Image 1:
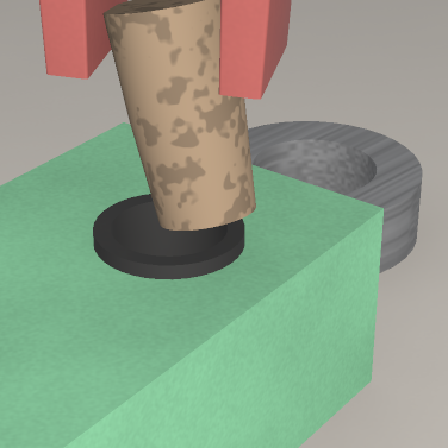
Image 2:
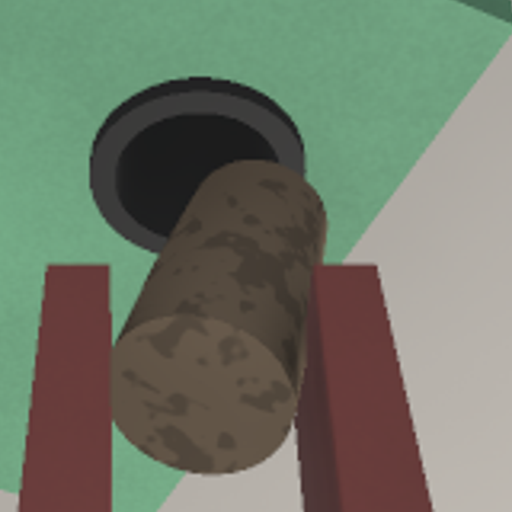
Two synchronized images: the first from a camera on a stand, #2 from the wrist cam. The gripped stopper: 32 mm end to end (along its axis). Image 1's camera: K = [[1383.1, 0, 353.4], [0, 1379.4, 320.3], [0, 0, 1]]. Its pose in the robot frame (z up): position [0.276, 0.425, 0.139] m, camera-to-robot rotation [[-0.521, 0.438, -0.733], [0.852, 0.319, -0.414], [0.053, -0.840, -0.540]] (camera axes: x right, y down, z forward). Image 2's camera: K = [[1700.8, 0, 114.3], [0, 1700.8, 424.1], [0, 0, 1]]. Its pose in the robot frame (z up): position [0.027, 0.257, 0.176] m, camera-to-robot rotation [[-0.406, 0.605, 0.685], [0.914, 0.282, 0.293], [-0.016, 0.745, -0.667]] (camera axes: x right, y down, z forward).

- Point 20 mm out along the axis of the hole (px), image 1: (166, 105)
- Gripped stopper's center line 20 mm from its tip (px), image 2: (222, 326)
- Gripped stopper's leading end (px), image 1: (207, 214)
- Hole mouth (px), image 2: (197, 179)
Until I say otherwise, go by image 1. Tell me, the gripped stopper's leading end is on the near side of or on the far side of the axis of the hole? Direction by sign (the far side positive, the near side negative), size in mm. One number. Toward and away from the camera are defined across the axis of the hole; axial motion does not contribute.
-3.6
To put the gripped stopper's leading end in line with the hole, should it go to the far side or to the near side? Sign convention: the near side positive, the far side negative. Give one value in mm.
-3.6
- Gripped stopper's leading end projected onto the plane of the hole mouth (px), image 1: (208, 238)
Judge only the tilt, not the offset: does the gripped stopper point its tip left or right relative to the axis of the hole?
Right
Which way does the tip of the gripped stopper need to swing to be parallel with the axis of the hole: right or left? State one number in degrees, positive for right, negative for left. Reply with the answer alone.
-10.3
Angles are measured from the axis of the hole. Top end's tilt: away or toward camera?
away
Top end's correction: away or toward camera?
toward
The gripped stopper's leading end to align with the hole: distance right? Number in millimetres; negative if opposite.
-5.7
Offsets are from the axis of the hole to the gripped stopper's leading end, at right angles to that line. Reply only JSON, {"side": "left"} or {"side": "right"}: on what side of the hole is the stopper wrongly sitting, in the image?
{"side": "right"}
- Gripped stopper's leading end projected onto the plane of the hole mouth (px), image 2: (257, 195)
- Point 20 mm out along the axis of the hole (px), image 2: (201, 312)
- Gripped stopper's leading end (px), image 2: (258, 221)
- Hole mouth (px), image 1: (169, 227)
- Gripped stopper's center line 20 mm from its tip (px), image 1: (181, 82)
